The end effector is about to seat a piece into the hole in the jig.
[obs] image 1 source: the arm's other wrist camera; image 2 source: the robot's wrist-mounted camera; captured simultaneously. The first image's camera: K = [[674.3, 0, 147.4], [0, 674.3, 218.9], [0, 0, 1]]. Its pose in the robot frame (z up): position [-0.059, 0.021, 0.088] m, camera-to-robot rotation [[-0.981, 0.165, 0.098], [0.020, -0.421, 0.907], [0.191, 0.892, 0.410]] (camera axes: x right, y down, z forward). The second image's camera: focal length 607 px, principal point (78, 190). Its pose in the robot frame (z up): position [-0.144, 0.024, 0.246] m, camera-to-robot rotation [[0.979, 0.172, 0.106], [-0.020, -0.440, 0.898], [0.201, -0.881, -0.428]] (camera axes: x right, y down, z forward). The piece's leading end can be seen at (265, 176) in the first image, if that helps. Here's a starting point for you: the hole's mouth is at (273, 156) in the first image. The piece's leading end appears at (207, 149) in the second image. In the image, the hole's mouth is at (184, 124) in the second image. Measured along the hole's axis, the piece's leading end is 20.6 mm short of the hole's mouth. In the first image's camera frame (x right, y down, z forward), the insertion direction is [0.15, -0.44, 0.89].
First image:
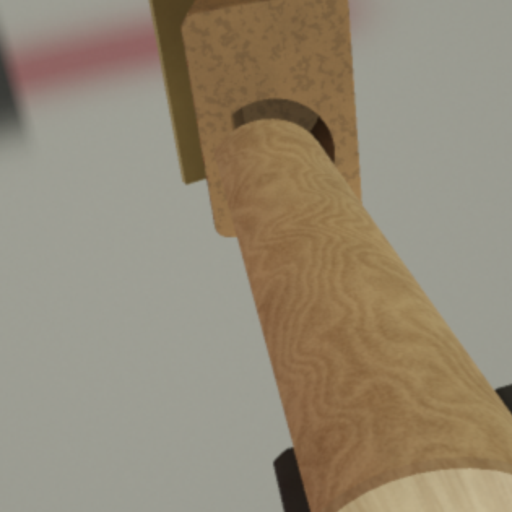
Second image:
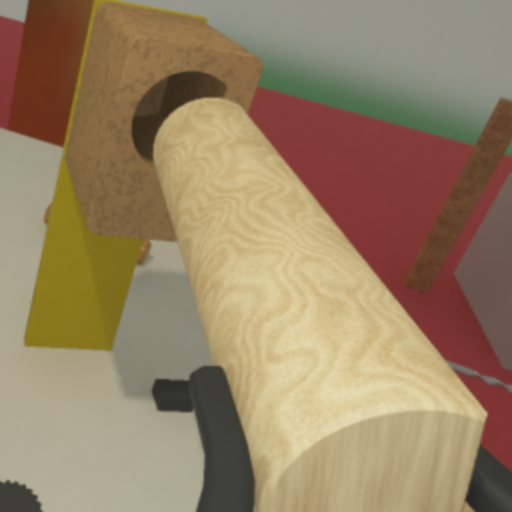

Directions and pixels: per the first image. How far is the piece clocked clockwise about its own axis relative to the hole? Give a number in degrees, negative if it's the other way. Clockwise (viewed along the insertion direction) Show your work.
Across its tip, its midline runs from (225, 195) to (306, 156)
Matched to the hole, that would run from (222, 184) to (309, 168)
So it's rolled about 17° counterclockwise
So: -17
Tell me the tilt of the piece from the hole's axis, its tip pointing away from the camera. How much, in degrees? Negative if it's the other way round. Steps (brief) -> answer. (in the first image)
Tip at (265, 176)
50 mm back along its center line: (296, 247)
If it were straight, that would be at (266, 249)
The difference has a component of 0.8 px towards the camera
At about 3.37 px/mm, that's 0.8 / 3.37 = 0.2 mm
Its rear end leans asin(0.2 / 50) = 0° that way
So: 0
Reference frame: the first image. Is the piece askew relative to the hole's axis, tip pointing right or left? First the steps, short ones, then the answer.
Tip at (265, 176)
50 mm back along its center line: (296, 247)
If it were straight, that would be at (266, 249)
The difference has a component of 30.5 px right
At about 3.9 px/mm, that's 30.5 / 3.9 = 7.8 mm
Its rear end leans asin(7.8 / 50) = 9° that way, so its tip points left
So: left
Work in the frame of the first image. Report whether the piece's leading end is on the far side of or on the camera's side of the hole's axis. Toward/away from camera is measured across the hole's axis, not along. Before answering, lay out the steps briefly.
The first image: tip at (265, 176), hole at (273, 156)
The second image: tip at (207, 149), hole at (184, 124)
Let g be the gap along the axis, d the offset away from the first image's camera, and s the offset to the right in the first image
s ≈ -2.6 mm
In the first image it looks 6.2 mm out along the axis: 0.36 g + 0.93 d + 0.01 s = 6.2
In the second image it looks 12.3 mm out along the axis: 0.47 g - 0.47 d - 0.75 s = 12.3
Solving: g = 20.7 mm, d = -1.3 mm
So: camera's side
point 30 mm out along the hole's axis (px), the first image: (274, 190)
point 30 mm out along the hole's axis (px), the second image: (210, 155)
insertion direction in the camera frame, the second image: [-0.15, -0.46, 0.87]
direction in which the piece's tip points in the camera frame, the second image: [0.00, -0.43, 0.90]
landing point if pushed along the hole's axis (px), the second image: (189, 128)
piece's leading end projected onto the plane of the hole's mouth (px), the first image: (265, 153)
